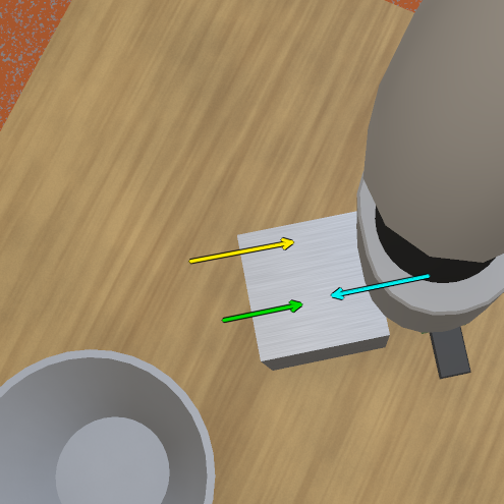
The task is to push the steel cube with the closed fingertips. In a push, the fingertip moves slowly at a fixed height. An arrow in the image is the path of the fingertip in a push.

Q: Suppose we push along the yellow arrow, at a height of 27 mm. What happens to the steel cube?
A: It slides, and turns clockwise by about 20° (seen from above).
